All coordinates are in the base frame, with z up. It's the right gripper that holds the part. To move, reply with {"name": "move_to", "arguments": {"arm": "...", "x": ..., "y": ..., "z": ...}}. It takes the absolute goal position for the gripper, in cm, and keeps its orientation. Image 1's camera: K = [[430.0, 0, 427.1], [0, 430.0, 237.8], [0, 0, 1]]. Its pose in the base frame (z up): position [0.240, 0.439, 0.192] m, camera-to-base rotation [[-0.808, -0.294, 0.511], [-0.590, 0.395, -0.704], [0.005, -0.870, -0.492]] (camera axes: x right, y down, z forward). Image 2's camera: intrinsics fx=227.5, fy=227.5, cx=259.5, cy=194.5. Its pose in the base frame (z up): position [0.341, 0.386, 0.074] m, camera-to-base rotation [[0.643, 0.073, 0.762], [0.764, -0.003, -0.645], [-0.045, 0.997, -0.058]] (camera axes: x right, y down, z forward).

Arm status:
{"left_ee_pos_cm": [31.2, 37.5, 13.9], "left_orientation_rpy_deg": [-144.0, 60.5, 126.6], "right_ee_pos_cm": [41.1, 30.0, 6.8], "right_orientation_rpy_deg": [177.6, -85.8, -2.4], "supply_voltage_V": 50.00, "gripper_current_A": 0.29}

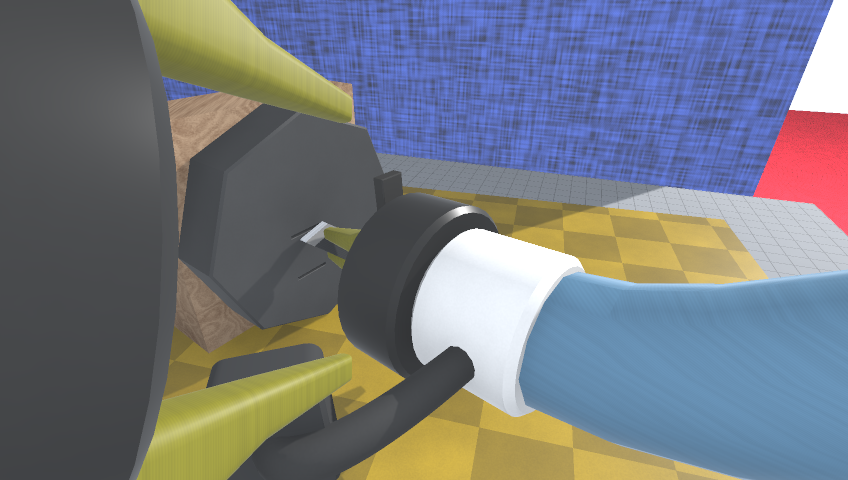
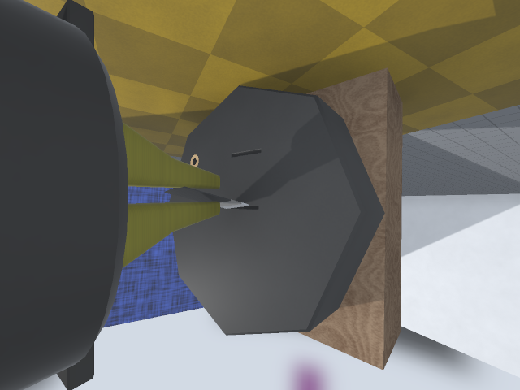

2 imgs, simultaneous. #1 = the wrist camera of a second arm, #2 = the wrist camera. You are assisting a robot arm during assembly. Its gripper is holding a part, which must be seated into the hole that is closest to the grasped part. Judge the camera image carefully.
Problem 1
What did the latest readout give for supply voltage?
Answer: 50.00 V
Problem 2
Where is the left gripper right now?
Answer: [31.2, 37.5, 13.9]
